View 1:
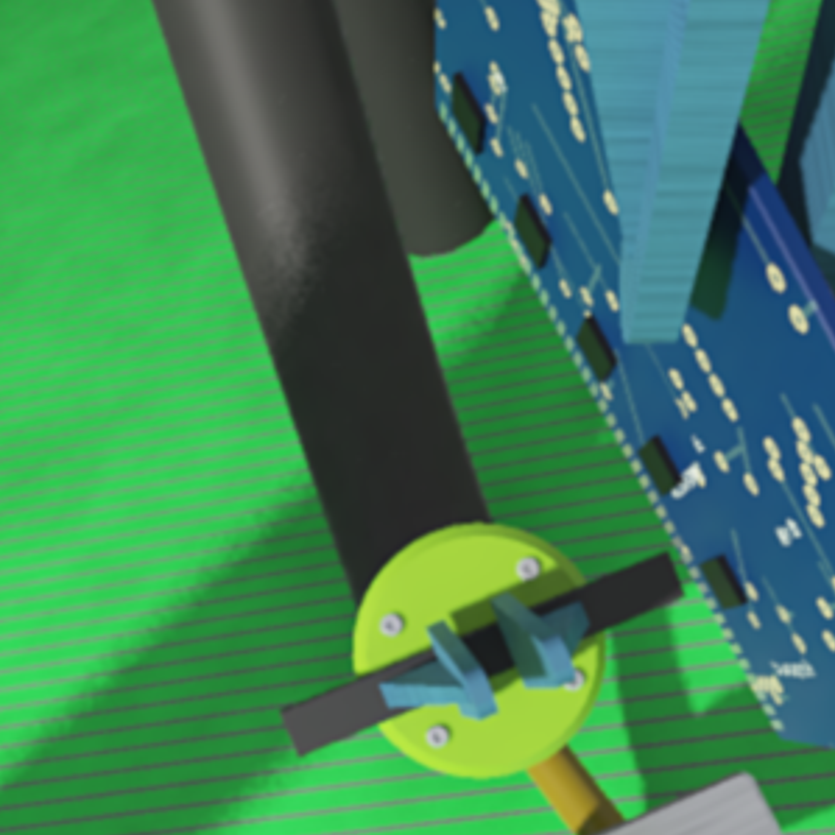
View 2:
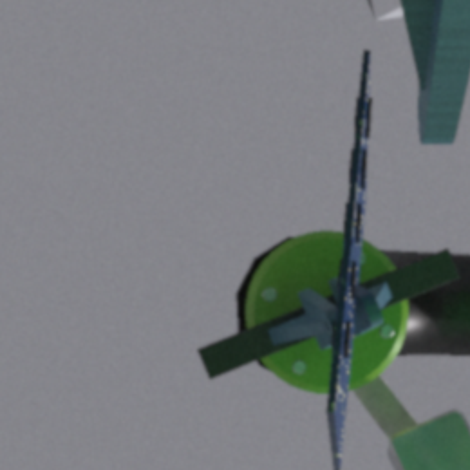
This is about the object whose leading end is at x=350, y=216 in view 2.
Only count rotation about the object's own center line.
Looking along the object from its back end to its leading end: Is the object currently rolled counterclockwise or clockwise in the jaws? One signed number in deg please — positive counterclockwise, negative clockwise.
28
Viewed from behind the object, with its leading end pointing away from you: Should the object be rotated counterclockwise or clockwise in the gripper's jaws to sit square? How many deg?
clockwise, 28 degrees
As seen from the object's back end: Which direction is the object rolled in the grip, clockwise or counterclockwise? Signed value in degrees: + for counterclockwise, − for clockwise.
28
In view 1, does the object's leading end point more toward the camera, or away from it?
away
